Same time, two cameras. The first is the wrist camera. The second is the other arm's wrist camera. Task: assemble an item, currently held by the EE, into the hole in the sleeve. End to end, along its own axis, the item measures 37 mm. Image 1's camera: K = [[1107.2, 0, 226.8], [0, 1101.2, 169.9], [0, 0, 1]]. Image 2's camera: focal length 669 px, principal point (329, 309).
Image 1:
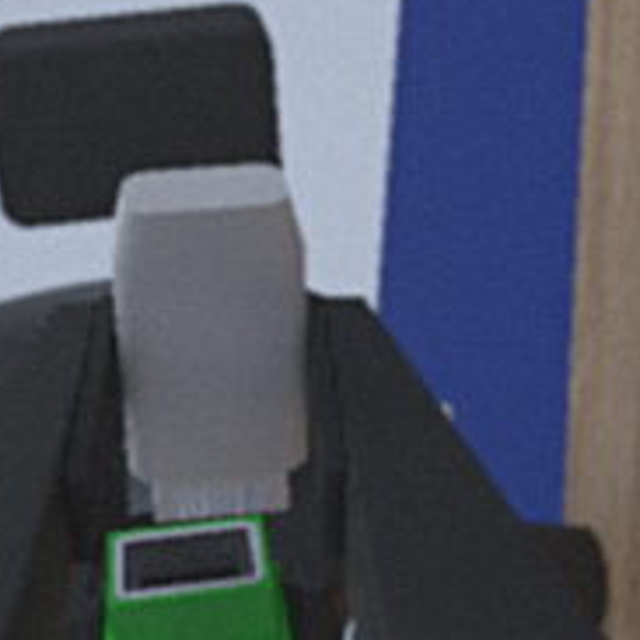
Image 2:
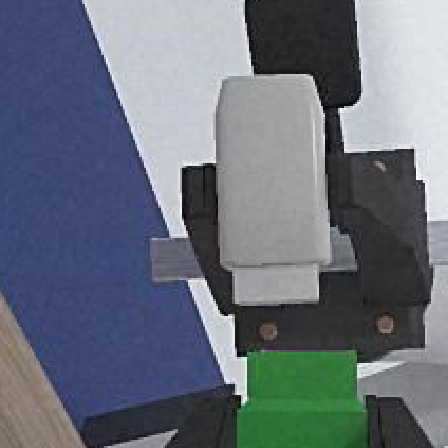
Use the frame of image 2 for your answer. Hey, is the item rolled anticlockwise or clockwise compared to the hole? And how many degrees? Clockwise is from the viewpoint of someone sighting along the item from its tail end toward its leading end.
0.8 degrees anticlockwise

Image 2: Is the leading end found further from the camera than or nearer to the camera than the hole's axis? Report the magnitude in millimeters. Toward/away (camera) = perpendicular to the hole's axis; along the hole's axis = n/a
0.2 mm nearer

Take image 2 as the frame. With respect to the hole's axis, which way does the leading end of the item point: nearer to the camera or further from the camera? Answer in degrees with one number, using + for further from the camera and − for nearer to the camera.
-0.3

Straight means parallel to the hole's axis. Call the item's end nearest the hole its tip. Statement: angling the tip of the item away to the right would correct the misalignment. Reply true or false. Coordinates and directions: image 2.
false

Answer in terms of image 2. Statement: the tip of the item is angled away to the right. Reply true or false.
true

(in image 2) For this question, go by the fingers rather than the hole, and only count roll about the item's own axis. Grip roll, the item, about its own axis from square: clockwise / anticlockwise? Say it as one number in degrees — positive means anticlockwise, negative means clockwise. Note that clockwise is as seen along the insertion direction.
6.2

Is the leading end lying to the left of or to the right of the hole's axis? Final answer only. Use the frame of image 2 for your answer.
Left

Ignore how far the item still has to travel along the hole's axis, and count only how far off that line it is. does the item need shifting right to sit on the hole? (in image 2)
yes
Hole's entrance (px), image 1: (187, 558)
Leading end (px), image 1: (219, 494)
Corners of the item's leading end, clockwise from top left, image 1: (153, 478), (278, 466), (288, 510), (156, 523)
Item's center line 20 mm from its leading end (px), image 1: (212, 341)
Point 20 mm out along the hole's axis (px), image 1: (169, 415)
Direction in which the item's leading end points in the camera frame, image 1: [0.03, 0.90, 0.43]
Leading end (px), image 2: (278, 303)
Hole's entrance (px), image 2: (303, 352)
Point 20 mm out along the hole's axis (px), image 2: (303, 234)
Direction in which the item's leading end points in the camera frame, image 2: [0.05, 1.00, -0.05]
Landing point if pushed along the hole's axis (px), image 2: (277, 352)
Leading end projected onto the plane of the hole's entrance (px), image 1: (225, 550)
